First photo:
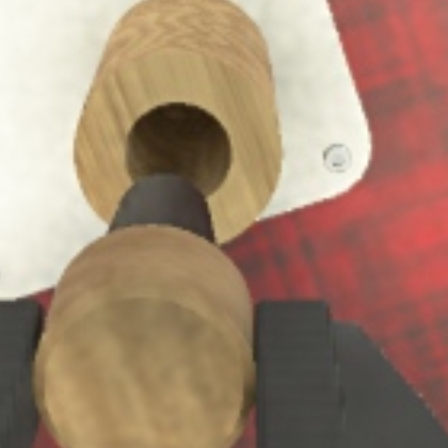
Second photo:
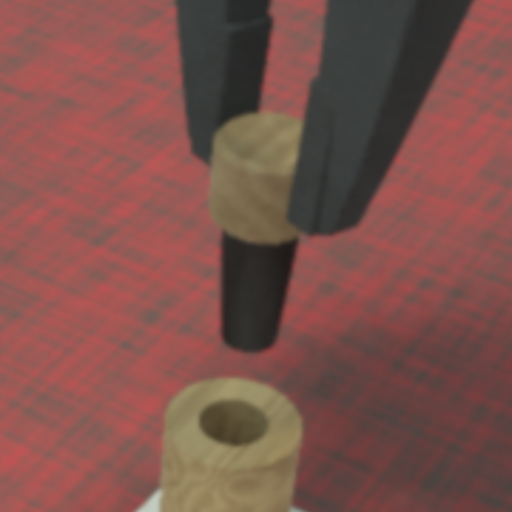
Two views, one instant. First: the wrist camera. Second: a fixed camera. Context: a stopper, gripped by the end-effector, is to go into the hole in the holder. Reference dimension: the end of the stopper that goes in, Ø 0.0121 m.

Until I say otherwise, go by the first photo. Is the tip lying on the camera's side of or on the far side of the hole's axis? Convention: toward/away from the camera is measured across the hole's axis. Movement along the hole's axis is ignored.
Far side
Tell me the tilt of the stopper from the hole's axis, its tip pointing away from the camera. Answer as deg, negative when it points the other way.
0
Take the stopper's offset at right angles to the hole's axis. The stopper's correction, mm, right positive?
0.8 mm
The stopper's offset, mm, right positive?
-0.8 mm
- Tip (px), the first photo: (163, 218)
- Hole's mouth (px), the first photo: (178, 154)
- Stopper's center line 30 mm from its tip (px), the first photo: (149, 345)
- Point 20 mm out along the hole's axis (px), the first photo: (172, 213)
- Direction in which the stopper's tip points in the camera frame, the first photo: [0.00, -0.30, 0.95]
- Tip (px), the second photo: (248, 335)
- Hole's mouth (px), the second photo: (233, 422)
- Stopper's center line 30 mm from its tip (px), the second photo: (266, 182)
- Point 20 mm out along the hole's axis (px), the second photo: (243, 333)
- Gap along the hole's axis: 19.8 mm
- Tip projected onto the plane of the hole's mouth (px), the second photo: (239, 423)
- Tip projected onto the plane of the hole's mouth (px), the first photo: (170, 159)
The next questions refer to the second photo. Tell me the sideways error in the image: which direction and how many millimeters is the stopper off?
Right, 1.0 mm
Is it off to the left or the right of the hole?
right
